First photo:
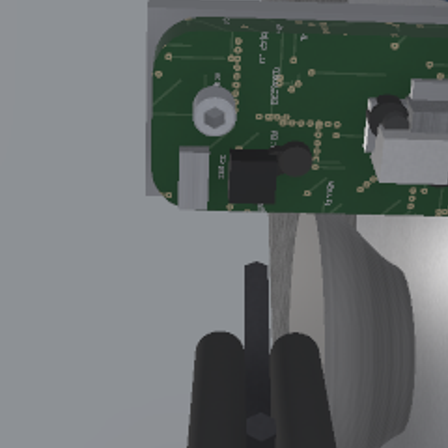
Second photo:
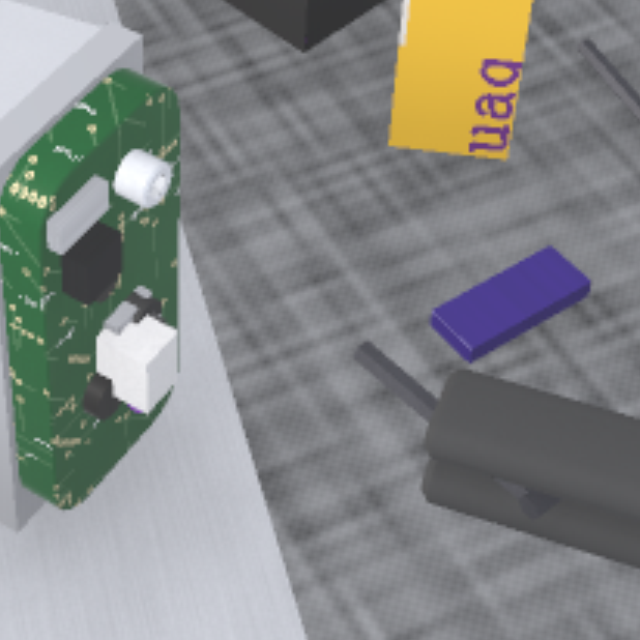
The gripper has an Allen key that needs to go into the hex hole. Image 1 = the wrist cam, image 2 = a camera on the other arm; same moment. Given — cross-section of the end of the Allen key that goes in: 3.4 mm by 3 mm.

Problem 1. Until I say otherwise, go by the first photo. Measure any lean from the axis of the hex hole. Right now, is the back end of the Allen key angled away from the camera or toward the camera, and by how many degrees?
Away from the camera, 16 degrees
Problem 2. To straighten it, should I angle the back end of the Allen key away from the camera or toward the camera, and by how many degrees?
Toward the camera, 16 degrees
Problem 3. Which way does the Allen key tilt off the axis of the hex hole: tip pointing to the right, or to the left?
right
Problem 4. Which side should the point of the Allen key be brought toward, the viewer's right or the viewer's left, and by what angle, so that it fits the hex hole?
The viewer's left, 3°
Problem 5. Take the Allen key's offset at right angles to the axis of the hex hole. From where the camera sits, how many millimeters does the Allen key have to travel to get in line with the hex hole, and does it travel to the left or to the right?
4.4 mm, to the left
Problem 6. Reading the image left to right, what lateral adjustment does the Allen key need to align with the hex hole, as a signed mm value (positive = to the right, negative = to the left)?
-4.4 mm
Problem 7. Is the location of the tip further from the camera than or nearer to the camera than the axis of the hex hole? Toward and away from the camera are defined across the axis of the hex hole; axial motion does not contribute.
further
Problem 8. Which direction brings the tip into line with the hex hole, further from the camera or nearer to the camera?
nearer
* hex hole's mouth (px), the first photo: [214, 118]
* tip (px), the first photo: [256, 268]
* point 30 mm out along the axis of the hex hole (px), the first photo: [218, 211]
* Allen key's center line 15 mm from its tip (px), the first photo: [257, 363]
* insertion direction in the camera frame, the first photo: [-0.03, -0.44, 0.90]
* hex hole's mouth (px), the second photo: [159, 186]
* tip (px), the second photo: [361, 350]
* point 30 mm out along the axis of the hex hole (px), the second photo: [349, 280]
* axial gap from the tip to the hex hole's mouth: 35.3 mm
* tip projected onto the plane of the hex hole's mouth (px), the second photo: [136, 235]
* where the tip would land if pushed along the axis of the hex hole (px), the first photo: [244, 149]
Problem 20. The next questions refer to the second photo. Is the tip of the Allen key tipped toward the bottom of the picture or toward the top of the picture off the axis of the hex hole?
up
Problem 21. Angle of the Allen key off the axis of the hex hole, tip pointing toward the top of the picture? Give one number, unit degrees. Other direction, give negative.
+12
